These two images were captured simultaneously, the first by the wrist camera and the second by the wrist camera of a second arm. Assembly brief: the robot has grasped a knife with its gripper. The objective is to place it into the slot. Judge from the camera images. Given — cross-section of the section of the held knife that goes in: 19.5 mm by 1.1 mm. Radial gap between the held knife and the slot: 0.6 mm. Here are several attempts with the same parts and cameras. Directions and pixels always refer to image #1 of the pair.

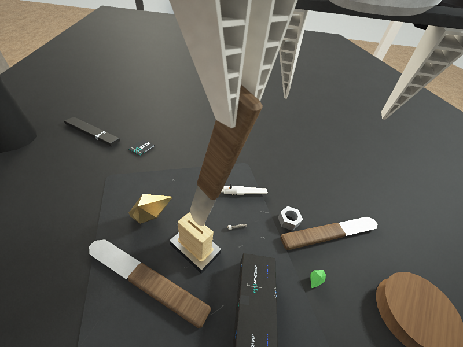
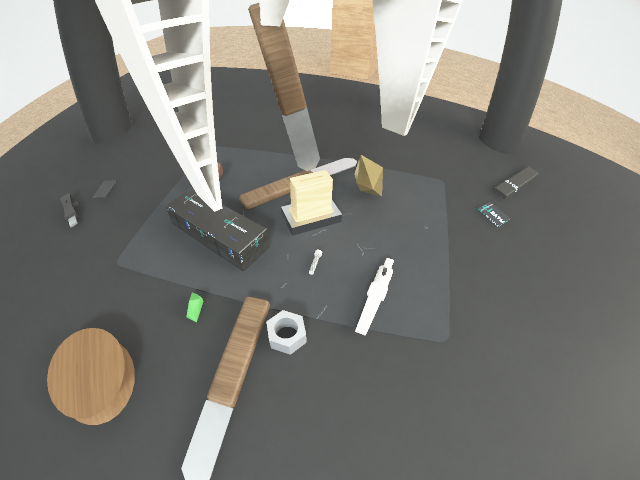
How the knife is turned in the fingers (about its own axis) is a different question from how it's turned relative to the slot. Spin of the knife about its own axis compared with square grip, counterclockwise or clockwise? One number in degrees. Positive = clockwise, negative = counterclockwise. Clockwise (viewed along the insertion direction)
-5
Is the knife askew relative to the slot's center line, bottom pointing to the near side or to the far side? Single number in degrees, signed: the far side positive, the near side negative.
10
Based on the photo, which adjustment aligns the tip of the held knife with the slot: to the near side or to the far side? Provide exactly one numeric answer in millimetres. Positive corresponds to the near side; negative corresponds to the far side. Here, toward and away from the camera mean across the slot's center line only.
-0.2
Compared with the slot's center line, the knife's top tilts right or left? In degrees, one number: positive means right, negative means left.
9
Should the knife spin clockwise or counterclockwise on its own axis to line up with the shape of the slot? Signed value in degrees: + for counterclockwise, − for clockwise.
4

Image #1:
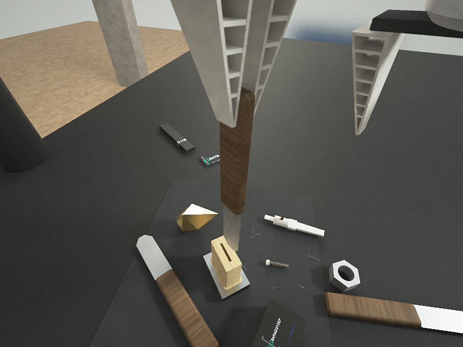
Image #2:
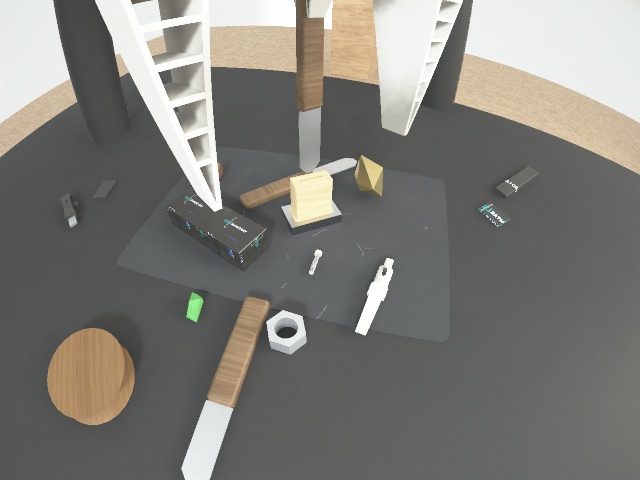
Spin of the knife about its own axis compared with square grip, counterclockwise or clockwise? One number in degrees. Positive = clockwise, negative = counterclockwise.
0
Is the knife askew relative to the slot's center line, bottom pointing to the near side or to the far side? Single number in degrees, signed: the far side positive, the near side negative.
0
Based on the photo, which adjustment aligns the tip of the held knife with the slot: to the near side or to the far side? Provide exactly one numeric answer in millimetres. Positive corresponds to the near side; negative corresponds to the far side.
-0.6
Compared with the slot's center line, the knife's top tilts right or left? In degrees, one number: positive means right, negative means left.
0
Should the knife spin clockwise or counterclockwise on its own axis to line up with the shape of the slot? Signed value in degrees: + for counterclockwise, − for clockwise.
-13

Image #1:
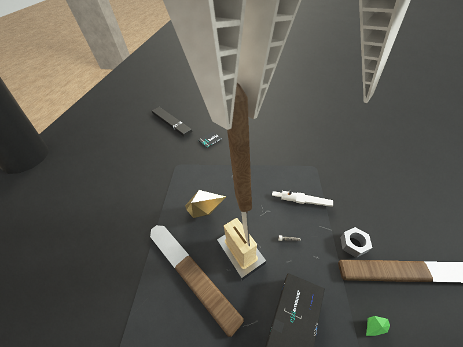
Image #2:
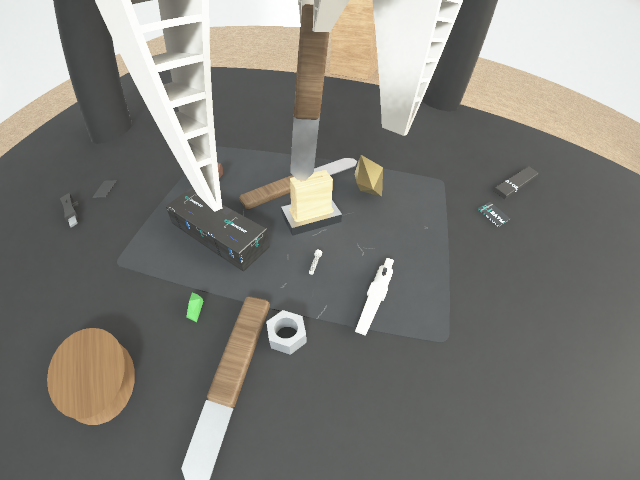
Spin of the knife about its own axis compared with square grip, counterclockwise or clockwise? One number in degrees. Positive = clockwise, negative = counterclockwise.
28
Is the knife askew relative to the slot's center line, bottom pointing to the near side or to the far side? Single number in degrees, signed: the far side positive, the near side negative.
-4
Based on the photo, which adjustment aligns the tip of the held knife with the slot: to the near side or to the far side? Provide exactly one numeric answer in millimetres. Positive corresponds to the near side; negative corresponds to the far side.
-7.4
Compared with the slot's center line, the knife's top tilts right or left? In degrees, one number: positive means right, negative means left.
-2
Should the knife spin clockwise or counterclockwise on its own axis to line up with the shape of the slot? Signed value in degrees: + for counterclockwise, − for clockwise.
19

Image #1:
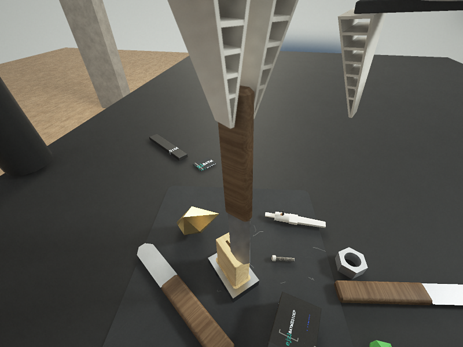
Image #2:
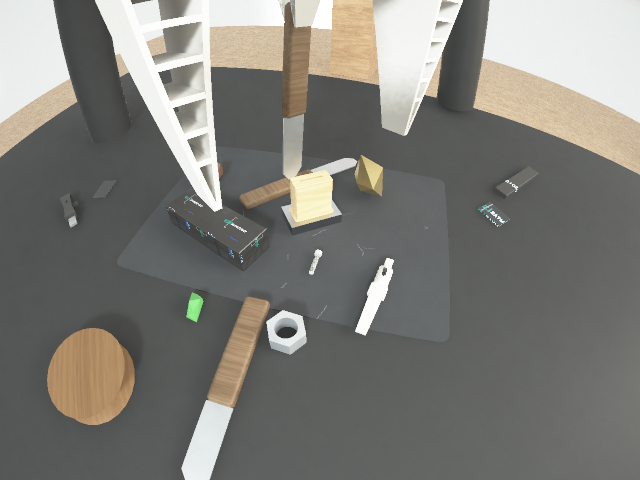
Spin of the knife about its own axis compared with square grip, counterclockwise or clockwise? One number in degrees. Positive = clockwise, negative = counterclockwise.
-12
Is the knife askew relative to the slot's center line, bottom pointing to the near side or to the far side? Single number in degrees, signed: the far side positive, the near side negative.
-3
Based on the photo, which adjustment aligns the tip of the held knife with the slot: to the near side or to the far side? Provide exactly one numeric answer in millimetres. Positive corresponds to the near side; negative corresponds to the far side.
-15.3
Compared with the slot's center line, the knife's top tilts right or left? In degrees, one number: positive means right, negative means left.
-2
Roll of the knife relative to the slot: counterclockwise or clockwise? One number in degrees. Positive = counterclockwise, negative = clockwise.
20
